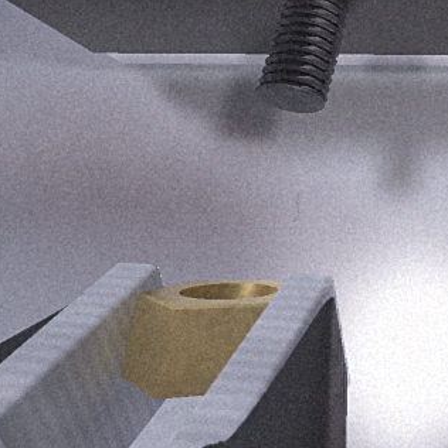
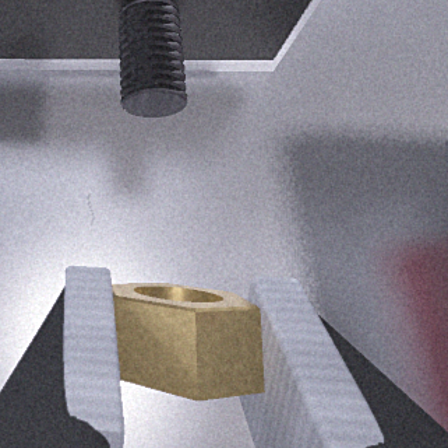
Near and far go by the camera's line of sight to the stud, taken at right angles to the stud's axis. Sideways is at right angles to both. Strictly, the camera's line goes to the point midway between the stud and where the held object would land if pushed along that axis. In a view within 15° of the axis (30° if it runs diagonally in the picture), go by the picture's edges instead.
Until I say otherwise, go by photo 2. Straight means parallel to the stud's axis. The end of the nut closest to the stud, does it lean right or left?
It leans right.
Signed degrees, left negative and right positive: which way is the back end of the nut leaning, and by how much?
-3°
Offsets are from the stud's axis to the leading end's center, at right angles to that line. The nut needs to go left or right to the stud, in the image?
Left
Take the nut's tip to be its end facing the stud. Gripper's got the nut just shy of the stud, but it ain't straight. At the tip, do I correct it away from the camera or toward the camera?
Away
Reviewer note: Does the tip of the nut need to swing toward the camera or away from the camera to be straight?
The tip needs to swing 14° away from the camera.
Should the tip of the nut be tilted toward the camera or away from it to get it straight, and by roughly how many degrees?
Away from the camera, 14°
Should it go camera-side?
No.
